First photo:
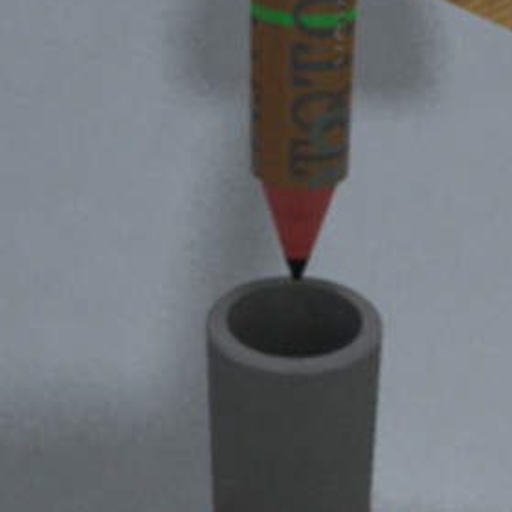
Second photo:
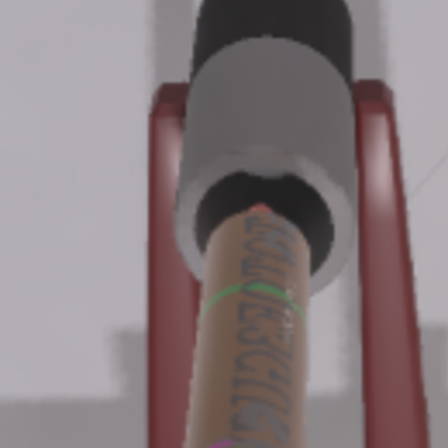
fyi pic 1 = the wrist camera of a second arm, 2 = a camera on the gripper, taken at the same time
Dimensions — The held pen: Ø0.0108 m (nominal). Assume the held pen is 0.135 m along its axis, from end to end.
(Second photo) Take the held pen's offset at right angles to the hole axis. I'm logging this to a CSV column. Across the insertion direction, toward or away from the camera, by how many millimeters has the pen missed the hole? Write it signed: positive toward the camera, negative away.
4.4
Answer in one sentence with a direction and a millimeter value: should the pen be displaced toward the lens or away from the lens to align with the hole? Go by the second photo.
It should be displaced 4.4 mm away from the lens.
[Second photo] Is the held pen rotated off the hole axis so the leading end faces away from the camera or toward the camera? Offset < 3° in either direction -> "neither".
away
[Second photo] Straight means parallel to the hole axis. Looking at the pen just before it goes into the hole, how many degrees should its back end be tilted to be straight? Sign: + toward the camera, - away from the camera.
-5°
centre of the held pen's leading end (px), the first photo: [296, 278]
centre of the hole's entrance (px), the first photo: [294, 319]
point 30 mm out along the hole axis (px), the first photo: [298, 62]
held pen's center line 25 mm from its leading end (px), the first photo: [301, 61]
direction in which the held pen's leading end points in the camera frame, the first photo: [-0.08, 0.83, 0.55]
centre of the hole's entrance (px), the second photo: [264, 230]
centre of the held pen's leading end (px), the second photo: [261, 206]
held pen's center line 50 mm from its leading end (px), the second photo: [246, 434]
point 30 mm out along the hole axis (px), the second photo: [255, 378]
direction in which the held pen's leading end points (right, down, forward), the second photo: [-0.06, -0.58, 0.81]
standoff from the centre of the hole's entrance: 2.7 mm
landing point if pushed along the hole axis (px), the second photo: [262, 194]
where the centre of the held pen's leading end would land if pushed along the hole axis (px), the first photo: [296, 299]
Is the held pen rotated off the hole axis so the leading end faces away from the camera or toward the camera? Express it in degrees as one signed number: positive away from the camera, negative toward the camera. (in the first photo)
-5
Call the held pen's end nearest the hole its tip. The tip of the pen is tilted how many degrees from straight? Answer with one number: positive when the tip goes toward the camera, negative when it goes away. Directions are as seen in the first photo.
+5°
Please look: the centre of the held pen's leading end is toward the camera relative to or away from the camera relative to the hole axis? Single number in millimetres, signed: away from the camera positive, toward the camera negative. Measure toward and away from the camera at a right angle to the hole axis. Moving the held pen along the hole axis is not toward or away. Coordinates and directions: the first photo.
4.4
